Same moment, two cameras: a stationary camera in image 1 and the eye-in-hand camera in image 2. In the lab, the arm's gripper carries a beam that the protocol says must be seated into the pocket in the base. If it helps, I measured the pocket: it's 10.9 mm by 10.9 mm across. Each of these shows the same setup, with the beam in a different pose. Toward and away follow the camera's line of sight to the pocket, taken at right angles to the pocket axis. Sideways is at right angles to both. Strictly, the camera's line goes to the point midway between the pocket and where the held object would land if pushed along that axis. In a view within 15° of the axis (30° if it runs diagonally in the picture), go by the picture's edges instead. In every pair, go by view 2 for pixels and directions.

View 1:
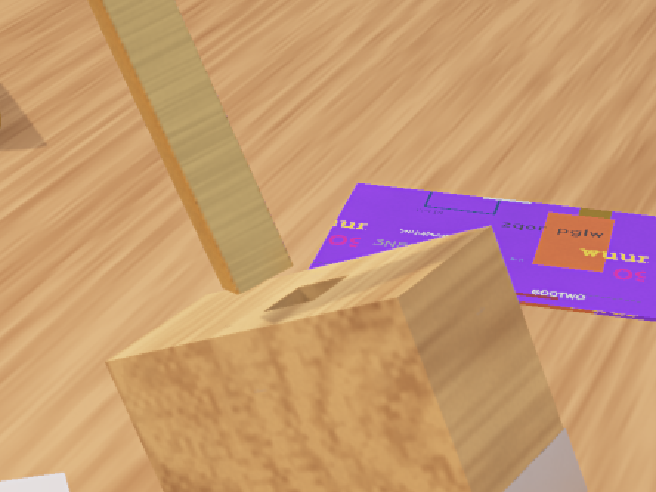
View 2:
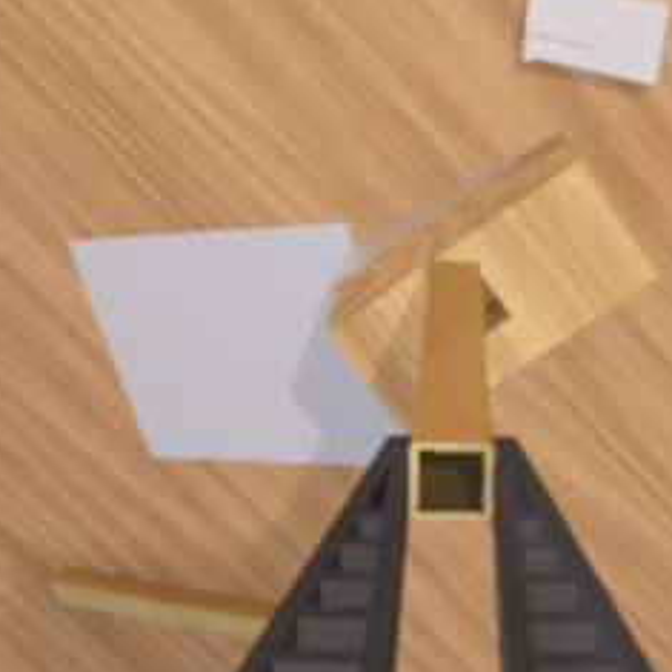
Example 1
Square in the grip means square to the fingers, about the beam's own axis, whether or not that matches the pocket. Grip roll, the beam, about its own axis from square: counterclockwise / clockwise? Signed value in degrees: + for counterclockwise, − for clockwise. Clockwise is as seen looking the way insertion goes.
0

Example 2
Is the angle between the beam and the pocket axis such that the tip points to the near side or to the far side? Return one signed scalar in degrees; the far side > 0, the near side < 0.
3

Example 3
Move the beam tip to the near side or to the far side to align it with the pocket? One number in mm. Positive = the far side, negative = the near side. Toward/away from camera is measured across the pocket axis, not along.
8.2

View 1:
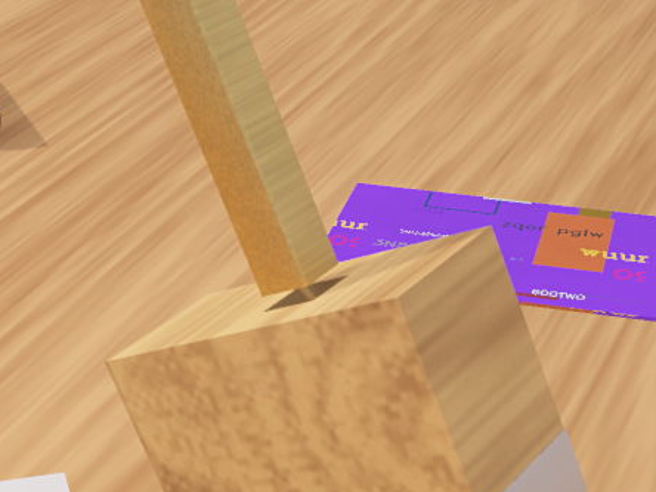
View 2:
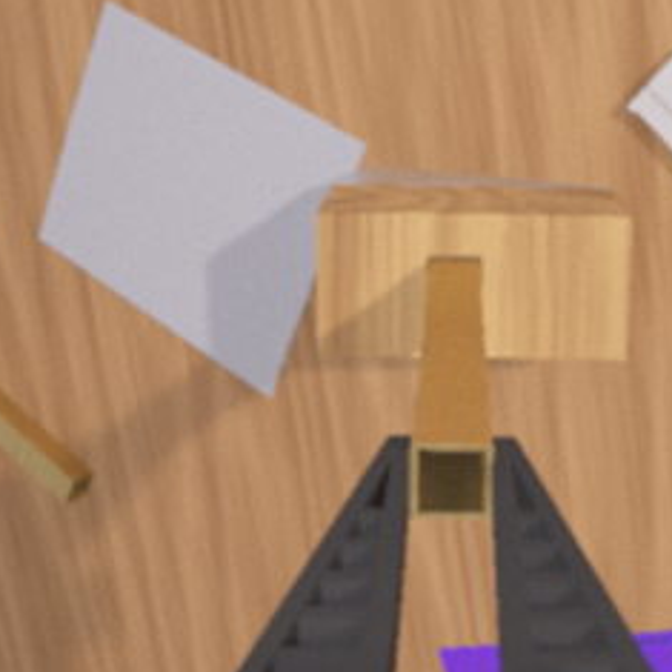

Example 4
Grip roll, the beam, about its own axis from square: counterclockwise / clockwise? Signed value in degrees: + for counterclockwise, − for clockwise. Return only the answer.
0

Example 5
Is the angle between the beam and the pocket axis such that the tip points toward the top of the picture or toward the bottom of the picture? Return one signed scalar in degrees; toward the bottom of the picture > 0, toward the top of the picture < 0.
0

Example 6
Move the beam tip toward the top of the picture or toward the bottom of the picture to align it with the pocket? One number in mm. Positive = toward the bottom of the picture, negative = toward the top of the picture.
0.0

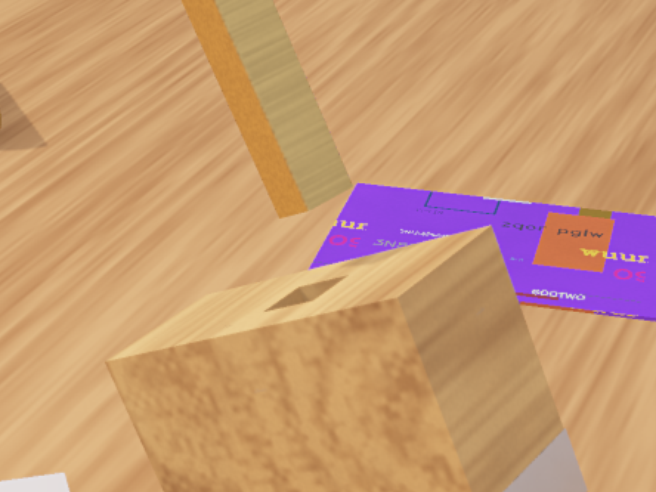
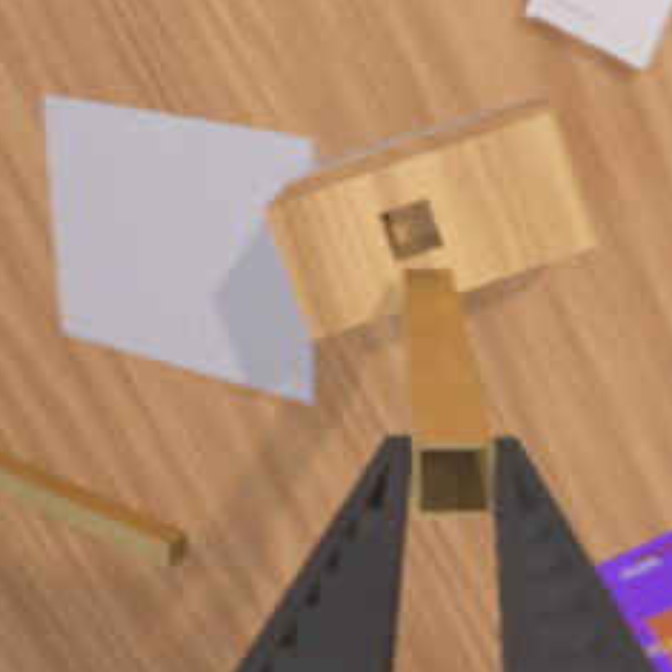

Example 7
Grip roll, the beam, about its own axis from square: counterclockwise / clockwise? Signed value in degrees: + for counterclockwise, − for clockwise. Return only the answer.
1

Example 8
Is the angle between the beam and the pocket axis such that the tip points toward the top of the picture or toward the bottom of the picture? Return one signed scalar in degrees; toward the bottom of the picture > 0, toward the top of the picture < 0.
1

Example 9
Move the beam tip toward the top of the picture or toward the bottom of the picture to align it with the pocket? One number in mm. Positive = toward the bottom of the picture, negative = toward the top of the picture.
-10.4

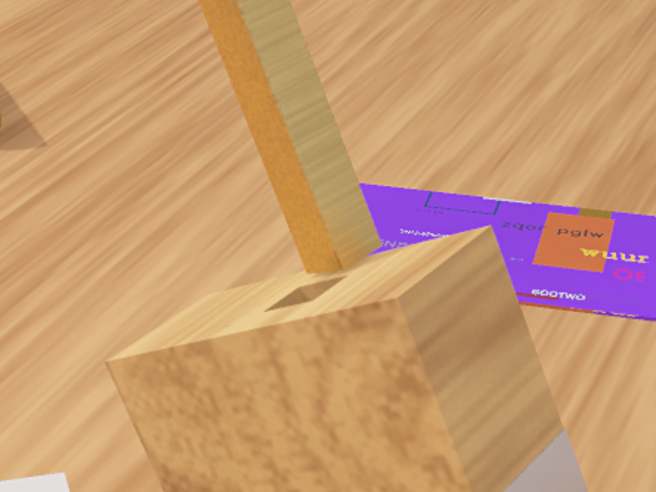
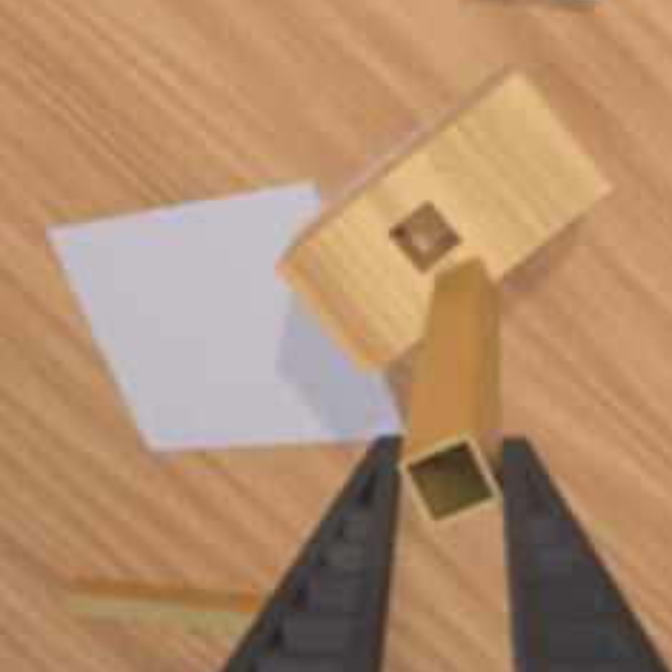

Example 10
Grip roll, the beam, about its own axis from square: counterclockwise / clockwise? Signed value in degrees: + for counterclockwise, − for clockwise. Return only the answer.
26

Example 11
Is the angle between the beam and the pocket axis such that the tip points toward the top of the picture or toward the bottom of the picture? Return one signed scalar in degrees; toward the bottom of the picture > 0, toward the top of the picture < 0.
0

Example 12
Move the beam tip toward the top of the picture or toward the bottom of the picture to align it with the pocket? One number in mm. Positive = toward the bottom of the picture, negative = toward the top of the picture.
-9.8

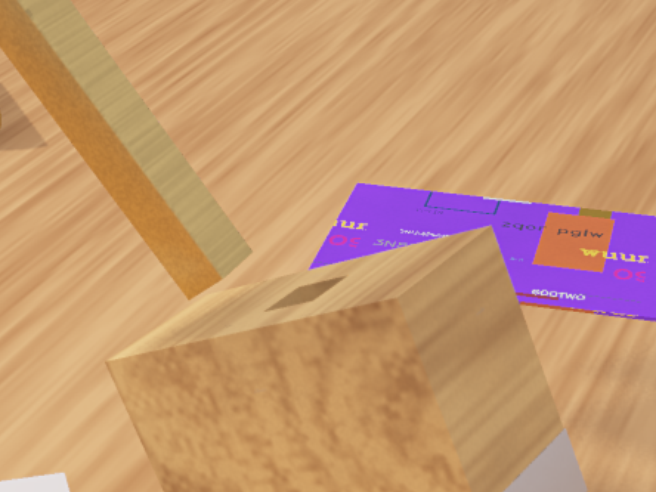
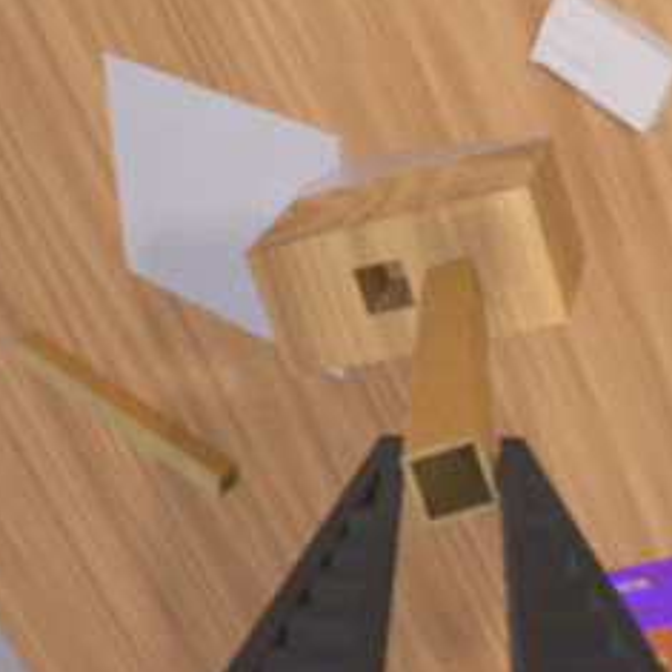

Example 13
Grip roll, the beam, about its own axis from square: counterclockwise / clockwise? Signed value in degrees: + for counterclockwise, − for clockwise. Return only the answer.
19

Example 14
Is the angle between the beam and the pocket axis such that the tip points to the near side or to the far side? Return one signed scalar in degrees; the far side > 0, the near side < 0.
14

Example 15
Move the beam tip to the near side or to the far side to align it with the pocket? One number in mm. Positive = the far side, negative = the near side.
11.0
